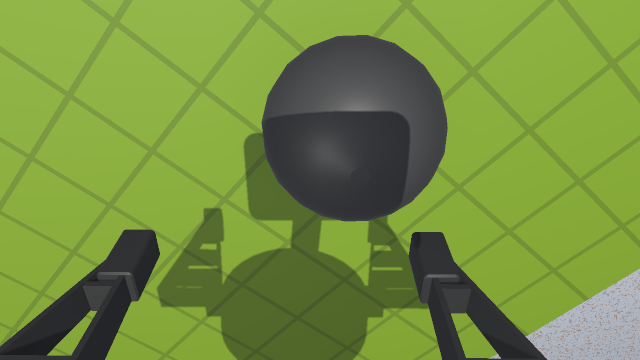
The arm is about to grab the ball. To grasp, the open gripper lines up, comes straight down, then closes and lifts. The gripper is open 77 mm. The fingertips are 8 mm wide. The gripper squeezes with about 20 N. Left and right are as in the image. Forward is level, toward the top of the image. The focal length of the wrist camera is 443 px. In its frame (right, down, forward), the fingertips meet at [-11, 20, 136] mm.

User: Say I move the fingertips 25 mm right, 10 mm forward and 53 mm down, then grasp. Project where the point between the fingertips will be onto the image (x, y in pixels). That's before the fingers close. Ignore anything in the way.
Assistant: [354, 137]

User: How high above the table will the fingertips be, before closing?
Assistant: 42 mm

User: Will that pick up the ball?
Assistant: Yes

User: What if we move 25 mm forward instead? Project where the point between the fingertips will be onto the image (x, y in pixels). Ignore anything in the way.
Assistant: [280, 171]

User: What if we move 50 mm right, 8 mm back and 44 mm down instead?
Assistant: [417, 188]
